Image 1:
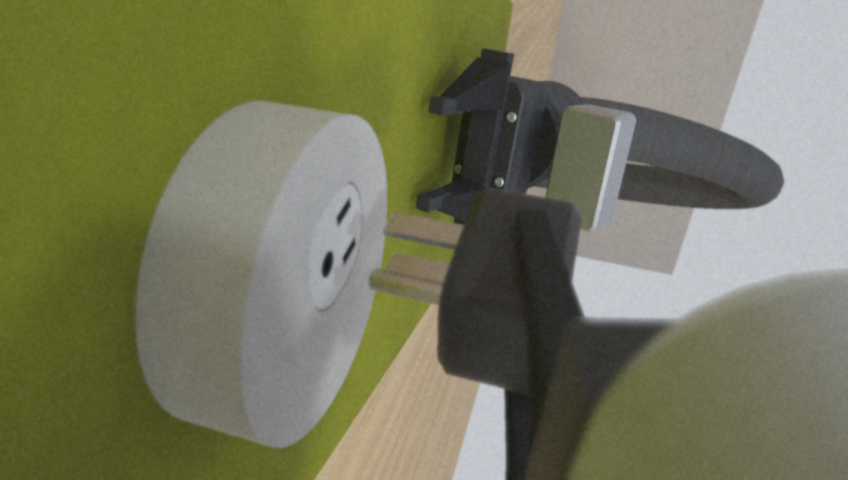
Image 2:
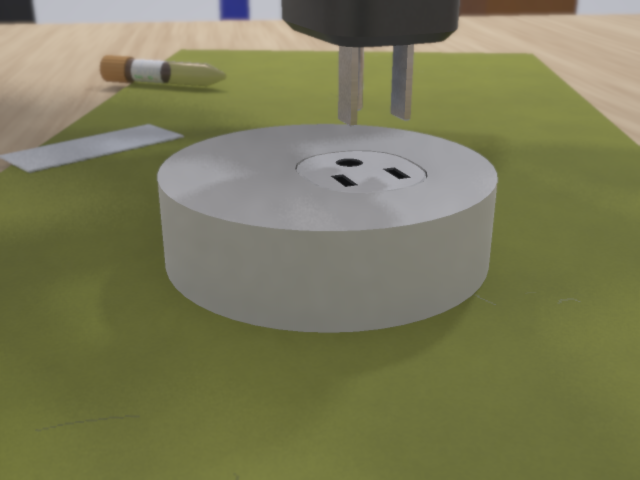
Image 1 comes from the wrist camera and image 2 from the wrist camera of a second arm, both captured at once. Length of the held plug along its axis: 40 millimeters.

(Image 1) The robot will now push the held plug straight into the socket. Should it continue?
Not yet. Move the held plug 0.8 mm toward the top of the picture and 3.2 mm to the far side. Then guide it straight in.
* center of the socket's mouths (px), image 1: [338, 246]
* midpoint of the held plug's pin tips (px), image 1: [381, 259]
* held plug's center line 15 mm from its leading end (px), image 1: [447, 273]
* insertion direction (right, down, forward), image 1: [-0.96, -0.19, 0.22]
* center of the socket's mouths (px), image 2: [360, 169]
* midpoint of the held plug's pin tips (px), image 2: [363, 115]
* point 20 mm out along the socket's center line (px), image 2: [362, 79]
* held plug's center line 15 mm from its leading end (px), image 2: [365, 45]
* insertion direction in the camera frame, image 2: [0.00, 0.92, 0.40]
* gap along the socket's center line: 11.6 mm
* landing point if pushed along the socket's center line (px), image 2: [362, 165]
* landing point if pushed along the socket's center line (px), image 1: [332, 249]
